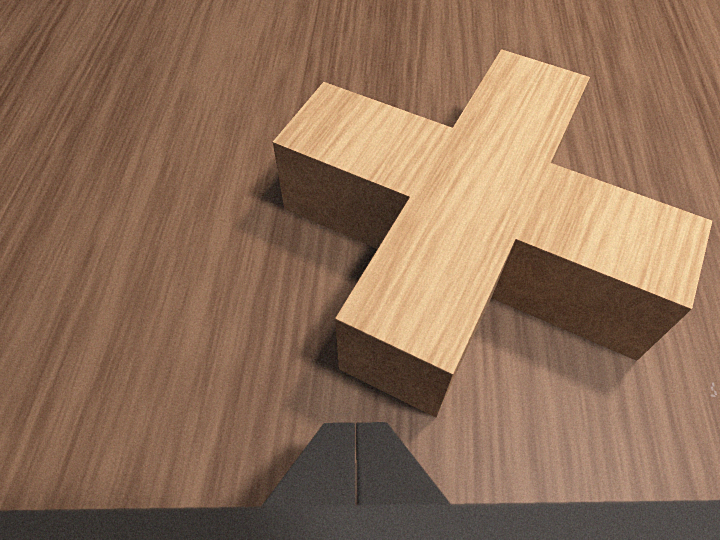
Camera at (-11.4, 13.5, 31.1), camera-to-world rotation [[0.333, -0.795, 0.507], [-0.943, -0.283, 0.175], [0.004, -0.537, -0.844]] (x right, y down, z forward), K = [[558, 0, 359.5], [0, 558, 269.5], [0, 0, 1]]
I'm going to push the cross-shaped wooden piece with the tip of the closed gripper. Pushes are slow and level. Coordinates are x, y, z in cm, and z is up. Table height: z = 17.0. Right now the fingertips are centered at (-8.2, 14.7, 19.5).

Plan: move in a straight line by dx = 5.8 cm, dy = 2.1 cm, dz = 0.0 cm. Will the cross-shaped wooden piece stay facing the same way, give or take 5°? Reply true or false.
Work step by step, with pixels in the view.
The push goes from (355, 429) to (356, 199).
In the view, it goes mostly up.
The center of mass is at (472, 214). Projected to the push's height, it's at (478, 190).
The push's line passes left of the center of mass.
Pushing up, left of the center of mass, turns it clockwise.
Answer: false
